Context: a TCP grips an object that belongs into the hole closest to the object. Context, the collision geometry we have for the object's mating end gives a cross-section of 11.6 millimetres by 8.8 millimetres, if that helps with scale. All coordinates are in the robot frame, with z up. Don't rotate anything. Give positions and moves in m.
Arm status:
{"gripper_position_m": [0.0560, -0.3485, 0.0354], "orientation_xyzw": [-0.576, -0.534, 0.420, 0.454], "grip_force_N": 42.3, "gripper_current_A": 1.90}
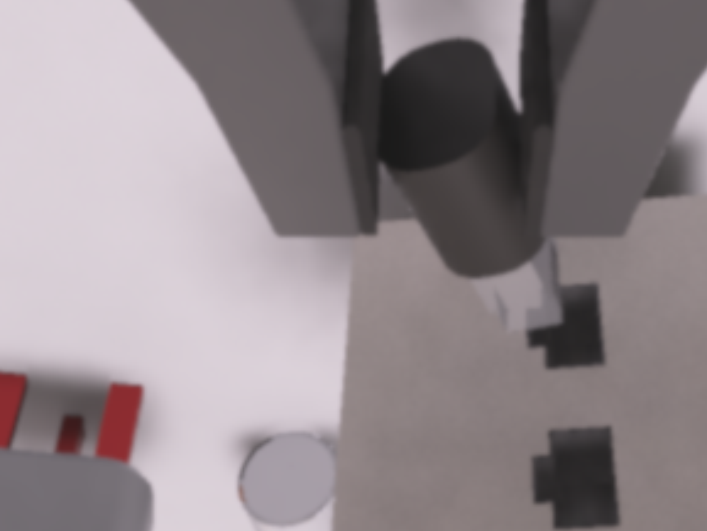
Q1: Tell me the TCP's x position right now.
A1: 0.0560
